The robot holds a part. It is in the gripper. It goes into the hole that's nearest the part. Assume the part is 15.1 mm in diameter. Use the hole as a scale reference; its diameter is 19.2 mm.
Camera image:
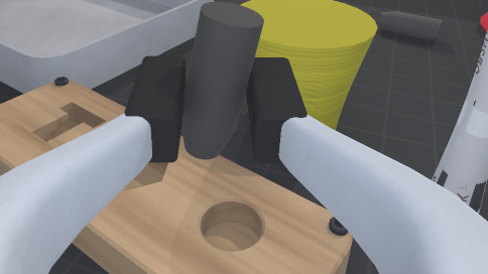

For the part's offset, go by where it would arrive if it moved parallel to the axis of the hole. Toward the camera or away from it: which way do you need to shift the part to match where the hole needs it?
Away
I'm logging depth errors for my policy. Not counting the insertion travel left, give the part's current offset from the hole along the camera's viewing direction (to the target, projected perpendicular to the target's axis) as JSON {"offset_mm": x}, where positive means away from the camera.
{"offset_mm": -1}
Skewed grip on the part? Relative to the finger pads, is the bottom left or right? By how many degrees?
left, 10 degrees
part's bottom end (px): (202, 147)
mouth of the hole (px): (231, 223)
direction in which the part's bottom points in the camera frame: [-0.21, 0.88, 0.43]
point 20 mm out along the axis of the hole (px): (233, 172)
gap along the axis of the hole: 30 mm
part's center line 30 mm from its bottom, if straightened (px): (202, 48)
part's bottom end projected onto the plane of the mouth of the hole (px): (202, 225)
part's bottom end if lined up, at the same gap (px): (234, 145)
